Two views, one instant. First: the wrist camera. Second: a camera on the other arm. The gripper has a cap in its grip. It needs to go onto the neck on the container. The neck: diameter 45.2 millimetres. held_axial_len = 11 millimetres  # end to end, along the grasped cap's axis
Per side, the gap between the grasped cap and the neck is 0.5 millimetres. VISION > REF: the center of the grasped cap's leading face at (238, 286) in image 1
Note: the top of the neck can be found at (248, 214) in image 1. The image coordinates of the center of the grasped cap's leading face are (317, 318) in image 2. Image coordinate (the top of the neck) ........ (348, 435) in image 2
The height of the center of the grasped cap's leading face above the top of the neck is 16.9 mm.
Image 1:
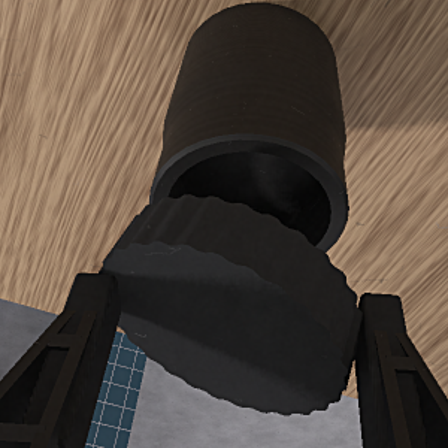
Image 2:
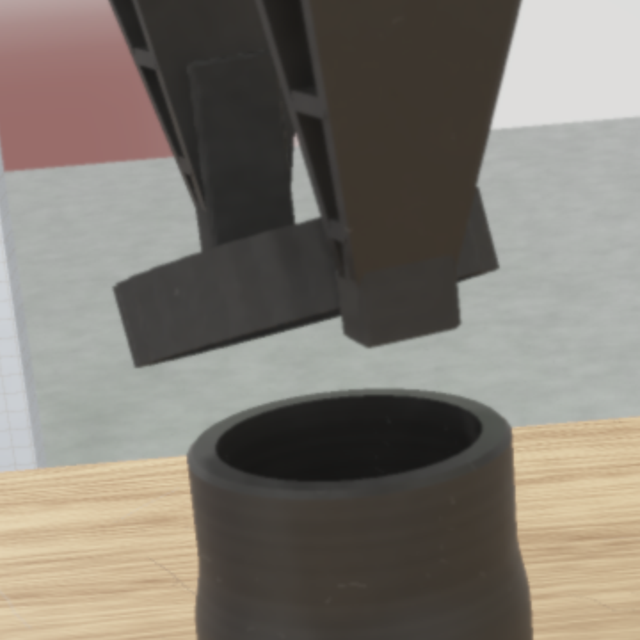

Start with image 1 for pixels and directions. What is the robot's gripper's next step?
Swing the cap's tail end 18.5° right and 4.2° to the near side, pivoting on its leading end. Move the cap 0.9 mm right and 2.8 mm to the near side. Then slide it straight on.
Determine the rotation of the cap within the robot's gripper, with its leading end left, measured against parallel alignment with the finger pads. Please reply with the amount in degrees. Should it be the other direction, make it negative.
-18.5
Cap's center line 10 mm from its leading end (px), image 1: (218, 331)
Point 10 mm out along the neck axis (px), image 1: (246, 250)
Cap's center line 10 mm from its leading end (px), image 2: (297, 246)
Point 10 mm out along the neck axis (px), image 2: (342, 365)
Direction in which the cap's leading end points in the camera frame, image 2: [0.26, 0.96, 0.09]
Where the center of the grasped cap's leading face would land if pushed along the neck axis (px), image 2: (327, 437)
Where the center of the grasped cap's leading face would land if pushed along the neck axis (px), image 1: (244, 223)
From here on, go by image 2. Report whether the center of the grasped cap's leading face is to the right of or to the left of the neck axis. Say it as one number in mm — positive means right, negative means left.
-2.9
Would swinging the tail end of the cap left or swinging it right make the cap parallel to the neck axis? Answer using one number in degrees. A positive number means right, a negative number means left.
10.3
